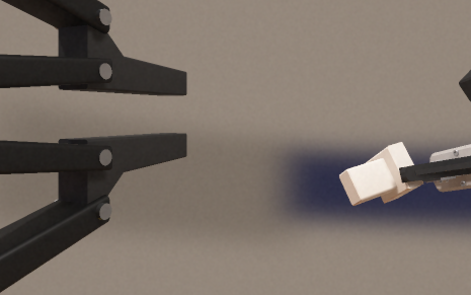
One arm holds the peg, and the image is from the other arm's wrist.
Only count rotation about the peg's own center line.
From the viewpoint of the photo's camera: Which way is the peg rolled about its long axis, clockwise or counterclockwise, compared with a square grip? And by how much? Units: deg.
counterclockwise, 14°

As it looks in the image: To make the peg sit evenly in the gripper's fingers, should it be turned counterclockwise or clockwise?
clockwise

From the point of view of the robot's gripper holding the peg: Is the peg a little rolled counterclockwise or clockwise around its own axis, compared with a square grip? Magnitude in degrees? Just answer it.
clockwise, 14°
